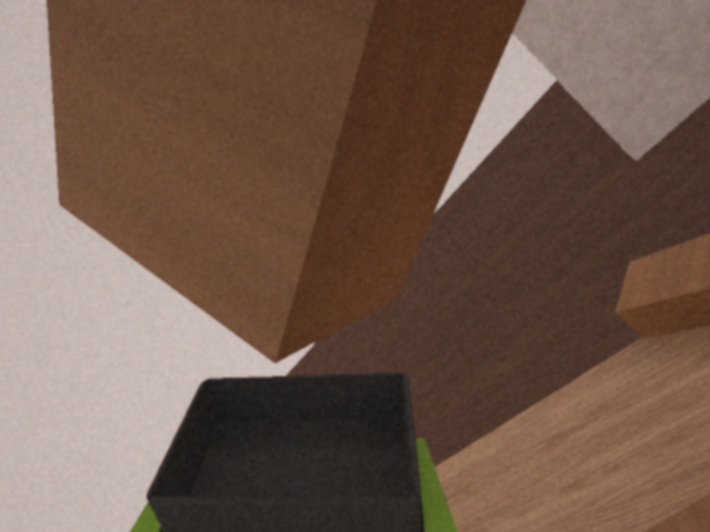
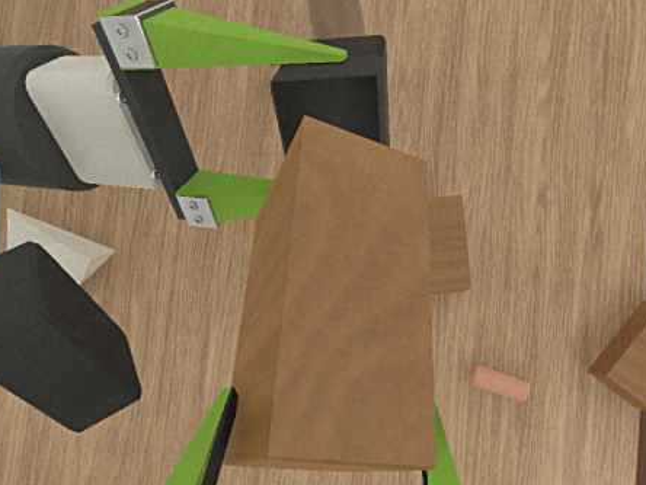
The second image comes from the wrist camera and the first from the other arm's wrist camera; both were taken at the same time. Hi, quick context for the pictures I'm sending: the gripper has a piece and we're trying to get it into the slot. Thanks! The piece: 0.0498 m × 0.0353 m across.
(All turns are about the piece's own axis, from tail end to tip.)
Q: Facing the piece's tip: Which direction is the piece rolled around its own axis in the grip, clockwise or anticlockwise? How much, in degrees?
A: 32° anticlockwise
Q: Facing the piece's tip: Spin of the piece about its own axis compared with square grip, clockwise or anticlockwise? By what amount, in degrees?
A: 32° anticlockwise
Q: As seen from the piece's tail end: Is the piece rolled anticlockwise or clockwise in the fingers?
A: clockwise
